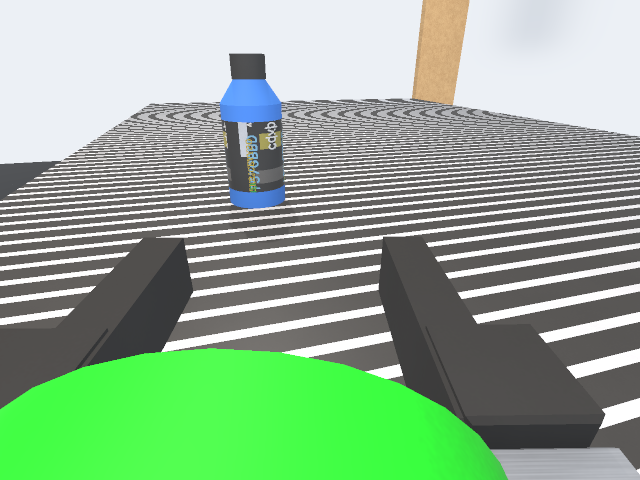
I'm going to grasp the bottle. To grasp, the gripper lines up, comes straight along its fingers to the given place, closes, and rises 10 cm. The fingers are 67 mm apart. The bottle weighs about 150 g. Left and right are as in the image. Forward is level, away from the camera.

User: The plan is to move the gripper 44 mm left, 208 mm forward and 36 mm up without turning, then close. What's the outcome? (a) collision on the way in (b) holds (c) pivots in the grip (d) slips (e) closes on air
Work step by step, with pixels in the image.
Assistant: Open fingertips: (213, 99) and (293, 99)
Their height above the table: 88 mm
Way in: clear.
The fingers overlap it by 23 mm from their tips.
Width at the pads: 50 mm
Once gripped, the pads press on it about 10° from head-on.
Weight: about 150 g
Center of mass: (253, 143)
The pads can hold that.
Answer: b

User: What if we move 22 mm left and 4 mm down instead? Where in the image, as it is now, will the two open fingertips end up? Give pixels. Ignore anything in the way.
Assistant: (130, 273) and (318, 272)

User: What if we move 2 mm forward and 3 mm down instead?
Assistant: (192, 269) and (378, 268)
